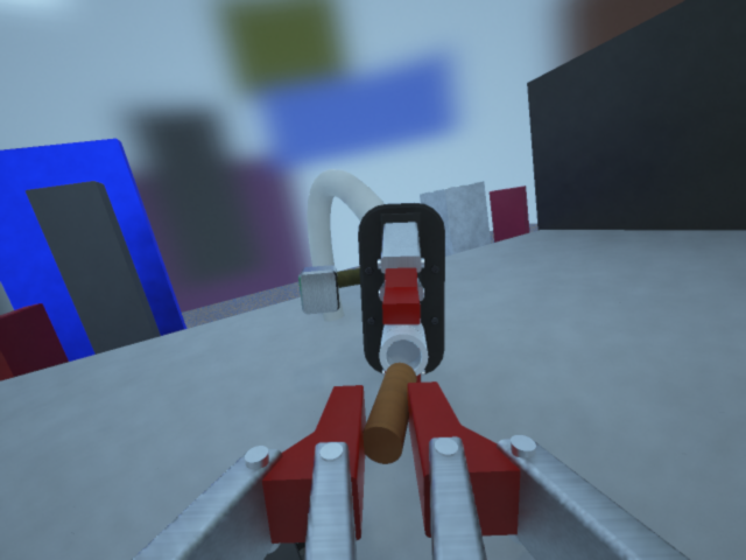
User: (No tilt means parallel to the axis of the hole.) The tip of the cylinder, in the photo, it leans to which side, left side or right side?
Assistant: right
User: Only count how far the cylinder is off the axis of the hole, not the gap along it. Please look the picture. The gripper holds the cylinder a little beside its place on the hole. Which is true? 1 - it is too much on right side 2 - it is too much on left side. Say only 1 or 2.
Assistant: 2
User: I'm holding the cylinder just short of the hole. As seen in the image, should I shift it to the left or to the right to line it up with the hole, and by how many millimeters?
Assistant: To the right, 1 mm
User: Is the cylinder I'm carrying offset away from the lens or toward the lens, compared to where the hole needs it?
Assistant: It's offset away from the lens.
